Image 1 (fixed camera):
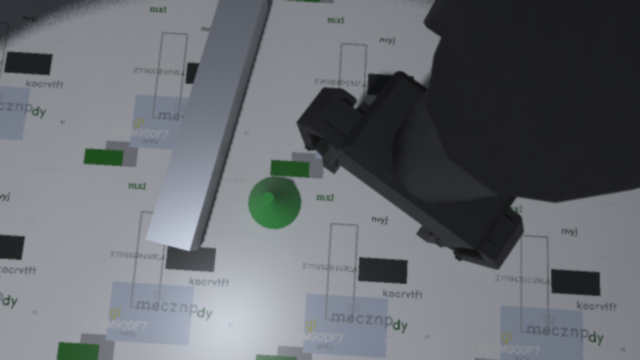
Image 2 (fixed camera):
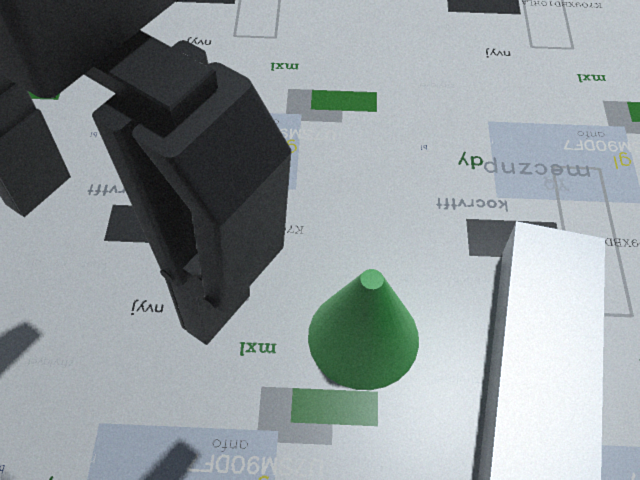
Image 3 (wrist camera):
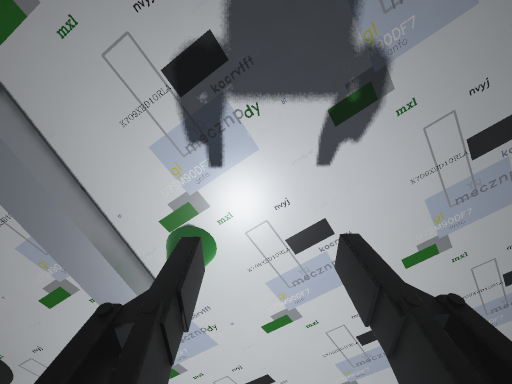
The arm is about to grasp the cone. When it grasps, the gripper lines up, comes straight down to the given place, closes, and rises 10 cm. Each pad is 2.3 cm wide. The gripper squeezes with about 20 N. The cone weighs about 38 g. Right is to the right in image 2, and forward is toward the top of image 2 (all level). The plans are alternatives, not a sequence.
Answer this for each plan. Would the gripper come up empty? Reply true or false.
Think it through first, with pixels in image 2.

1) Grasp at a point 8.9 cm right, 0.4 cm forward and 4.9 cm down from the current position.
Open fingertips: (293, 259) and (445, 353)
Their height above the table: 3.2 cm
Way in: clear.
The fingers overlap it by 2.1 cm from their tips.
Width at the pads: 2.4 cm
Once gripped, the pads press on it about 20° from head-on.
Weight: about 38 g
Center of mass: (365, 321), 0.0 cm horizontally from the middle of where it's gripped
The pads can hold that.
Answer: false

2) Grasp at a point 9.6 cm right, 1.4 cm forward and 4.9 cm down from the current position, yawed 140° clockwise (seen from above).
Open fingertips: (292, 288) and (468, 276)
Their height above the table: 3.2 cm
Way in: clear.
The fingers overlap it by 2.1 cm from their tips.
Width at the pads: 2.4 cm
Once gripped, the pads press on it about 20° from head-on.
Weight: about 38 g
Center of mass: (365, 321), 0.5 cm horizontally from the middle of where it's gripped
The pads can hold that.
Answer: false

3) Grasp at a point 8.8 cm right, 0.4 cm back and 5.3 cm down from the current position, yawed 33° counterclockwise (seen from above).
Open fingertips: (271, 321) and (453, 328)
Their height above the table: 2.8 cm
Way in: clear.
The fingers overlap it by 2.5 cm from their tips.
Width at the pads: 2.7 cm
Once gripped, the pads press on it about 20° from head-on.
Weight: about 38 g
Center of mass: (365, 321), 0.4 cm horizontally from the middle of where it's gripped
The pads can hold that.
Answer: false

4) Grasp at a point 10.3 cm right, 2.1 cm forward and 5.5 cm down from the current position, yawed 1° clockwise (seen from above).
Open fingertips: (325, 232) and (469, 322)
Their height above the table: 2.6 cm
Way in: clear.
The fingers overlap it by 1.3 cm from their tips.
They meet a corner or a slope.
That's too steep for friction to hold.
Answer: true

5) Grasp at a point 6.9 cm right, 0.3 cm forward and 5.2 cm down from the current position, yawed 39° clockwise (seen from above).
Open fingertips: (295, 237) and (342, 393)
Their height above the table: 2.9 cm
Way in: clear.
The fingers overlap it by 1.2 cm from their tips.
They meet a corner or a slope.
That's too steep for friction to hold.
Answer: true
